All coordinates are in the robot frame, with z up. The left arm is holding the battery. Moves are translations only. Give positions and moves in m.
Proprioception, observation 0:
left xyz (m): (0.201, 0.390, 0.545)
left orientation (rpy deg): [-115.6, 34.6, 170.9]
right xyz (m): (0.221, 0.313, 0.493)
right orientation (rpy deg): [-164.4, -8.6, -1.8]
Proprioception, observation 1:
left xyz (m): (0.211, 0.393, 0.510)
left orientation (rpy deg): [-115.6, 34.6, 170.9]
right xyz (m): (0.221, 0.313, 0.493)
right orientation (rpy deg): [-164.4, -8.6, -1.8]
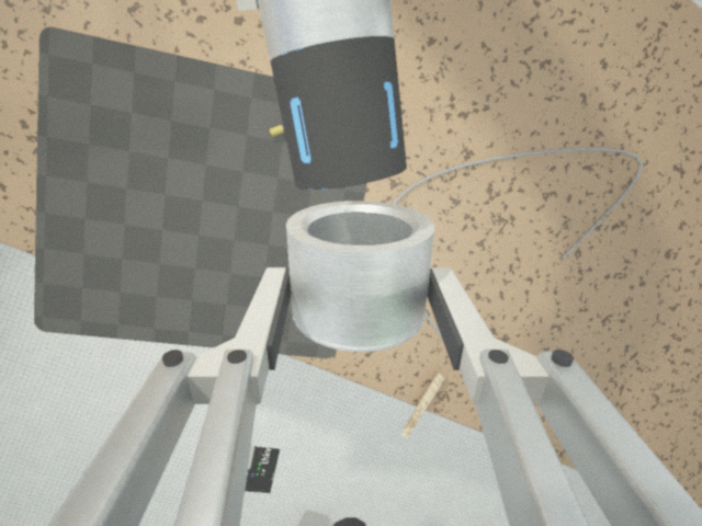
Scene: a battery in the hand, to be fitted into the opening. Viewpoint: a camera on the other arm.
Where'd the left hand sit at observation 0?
(0.201, 0.390, 0.545)
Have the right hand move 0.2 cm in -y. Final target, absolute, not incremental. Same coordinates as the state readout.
(0.221, 0.311, 0.493)
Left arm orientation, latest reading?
[-115.6, 34.6, 170.9]
